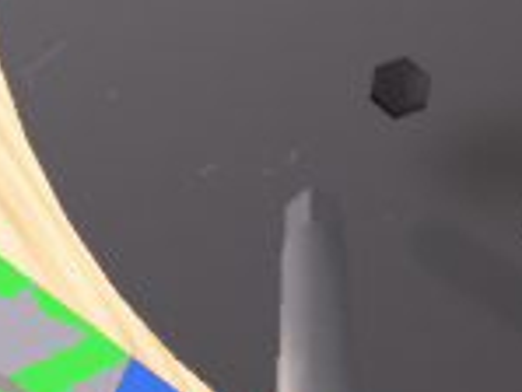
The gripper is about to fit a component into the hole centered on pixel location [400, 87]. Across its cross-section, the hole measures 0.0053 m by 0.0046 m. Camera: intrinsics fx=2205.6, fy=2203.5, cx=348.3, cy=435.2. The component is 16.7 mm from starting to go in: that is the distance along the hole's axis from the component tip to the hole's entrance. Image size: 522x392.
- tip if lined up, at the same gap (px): x=404, y=146
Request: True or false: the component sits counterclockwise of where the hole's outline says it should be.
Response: True.
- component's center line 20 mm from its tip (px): x=315, y=294
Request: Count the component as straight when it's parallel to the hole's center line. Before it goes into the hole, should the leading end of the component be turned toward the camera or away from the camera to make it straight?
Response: toward
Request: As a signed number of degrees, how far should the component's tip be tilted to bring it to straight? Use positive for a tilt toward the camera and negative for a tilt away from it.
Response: +3°
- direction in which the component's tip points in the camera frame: [-0.02, -0.35, 0.94]
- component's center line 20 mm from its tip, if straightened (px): x=308, y=310
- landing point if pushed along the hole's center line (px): x=318, y=151
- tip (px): x=314, y=215
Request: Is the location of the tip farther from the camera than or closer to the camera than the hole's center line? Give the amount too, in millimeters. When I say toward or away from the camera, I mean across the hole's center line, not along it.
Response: 5 mm farther
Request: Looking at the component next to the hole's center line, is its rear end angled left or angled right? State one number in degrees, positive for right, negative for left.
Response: 1
